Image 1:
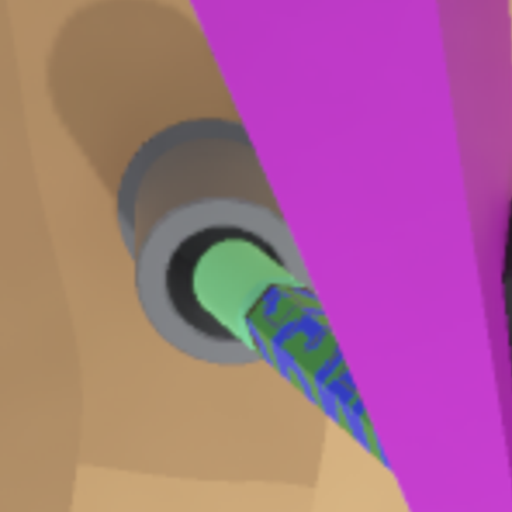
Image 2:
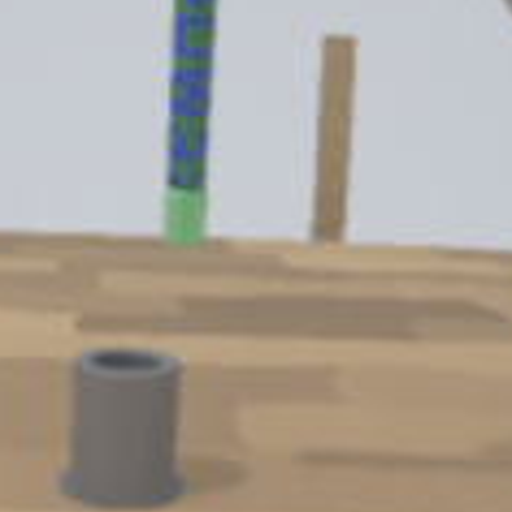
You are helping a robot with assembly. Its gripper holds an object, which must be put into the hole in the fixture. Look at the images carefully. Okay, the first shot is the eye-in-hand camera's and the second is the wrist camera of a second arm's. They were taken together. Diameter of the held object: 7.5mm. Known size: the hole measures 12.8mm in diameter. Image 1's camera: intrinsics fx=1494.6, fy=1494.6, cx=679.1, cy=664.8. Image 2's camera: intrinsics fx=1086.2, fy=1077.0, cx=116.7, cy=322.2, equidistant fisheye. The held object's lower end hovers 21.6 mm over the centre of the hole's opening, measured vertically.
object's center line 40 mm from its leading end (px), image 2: (195, 19)
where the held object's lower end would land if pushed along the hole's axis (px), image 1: (217, 203)
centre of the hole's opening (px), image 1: (227, 284)
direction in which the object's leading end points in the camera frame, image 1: [-0.61, -0.52, 0.60]
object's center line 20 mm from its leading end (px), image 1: (326, 358)

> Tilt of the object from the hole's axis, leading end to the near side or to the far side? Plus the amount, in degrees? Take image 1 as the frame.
near side, 4°

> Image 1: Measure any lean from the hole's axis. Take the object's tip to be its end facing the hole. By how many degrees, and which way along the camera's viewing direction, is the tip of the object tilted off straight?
4° toward the camera

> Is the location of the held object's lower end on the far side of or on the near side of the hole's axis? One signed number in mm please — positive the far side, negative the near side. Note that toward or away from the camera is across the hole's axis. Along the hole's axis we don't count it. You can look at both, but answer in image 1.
-8.9

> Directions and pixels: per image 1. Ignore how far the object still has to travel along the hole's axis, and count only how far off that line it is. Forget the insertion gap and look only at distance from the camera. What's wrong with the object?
Too close to the camera.
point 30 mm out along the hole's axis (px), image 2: (133, 190)
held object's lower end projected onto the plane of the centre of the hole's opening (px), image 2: (177, 360)
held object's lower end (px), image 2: (183, 239)
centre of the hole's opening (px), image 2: (126, 360)

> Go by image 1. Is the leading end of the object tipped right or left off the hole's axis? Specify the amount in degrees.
left, 22°

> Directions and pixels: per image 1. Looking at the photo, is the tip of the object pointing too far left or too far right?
It's pointing too far left.
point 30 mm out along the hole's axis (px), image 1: (242, 398)
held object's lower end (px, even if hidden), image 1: (227, 275)
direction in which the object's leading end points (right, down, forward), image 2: [-0.02, 0.82, 0.57]
